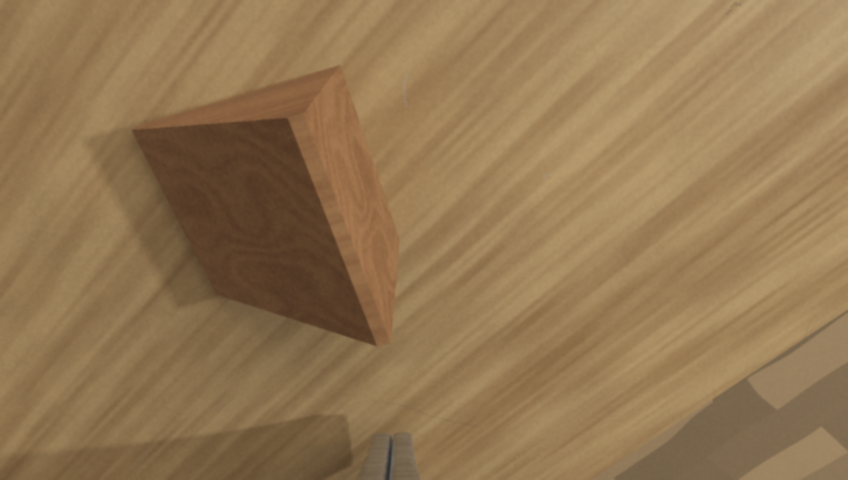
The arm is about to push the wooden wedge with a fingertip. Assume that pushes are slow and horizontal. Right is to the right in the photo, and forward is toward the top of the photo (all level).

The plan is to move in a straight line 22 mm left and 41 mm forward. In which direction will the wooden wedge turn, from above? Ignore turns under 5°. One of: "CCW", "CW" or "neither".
CW
